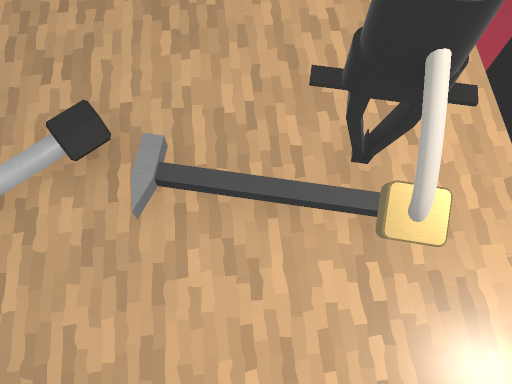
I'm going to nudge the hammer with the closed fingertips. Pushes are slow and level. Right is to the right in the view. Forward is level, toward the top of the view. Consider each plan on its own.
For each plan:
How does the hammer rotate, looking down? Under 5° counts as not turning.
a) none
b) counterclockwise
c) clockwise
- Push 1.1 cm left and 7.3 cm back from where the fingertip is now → c
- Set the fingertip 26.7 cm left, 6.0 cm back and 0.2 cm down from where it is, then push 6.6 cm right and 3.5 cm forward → a
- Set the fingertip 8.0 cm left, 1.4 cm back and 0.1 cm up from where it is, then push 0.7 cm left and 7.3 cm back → c
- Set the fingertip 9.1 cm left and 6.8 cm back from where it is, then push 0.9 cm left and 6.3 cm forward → b
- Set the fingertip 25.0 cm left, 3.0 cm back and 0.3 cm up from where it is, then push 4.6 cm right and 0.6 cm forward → a
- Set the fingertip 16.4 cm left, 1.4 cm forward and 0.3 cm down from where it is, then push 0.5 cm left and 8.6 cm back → c
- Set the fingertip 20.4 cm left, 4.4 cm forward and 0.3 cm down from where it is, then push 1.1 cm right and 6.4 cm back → a
